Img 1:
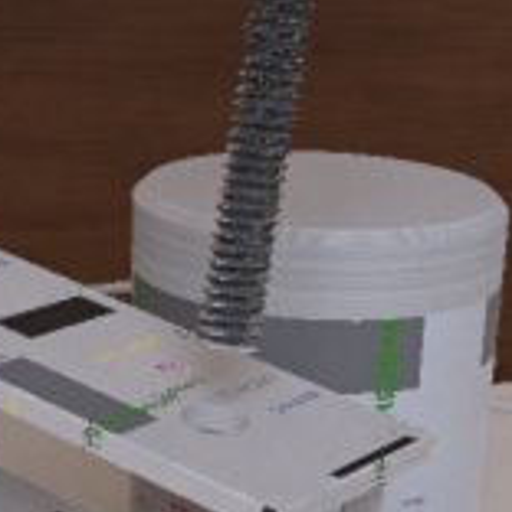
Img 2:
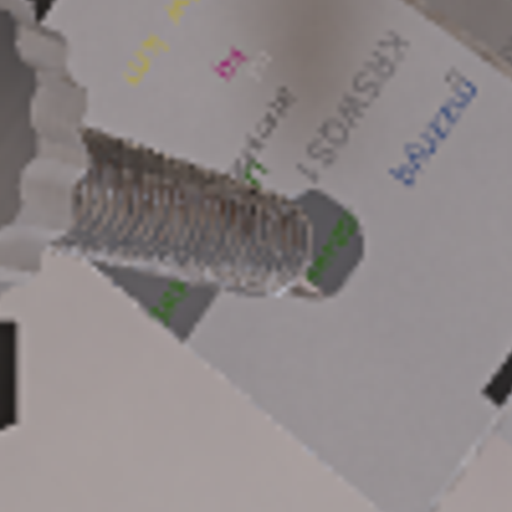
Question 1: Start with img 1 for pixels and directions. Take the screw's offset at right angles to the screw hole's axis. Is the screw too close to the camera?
No.
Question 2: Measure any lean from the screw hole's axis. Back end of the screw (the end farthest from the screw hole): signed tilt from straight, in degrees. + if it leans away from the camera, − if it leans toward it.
10.8°
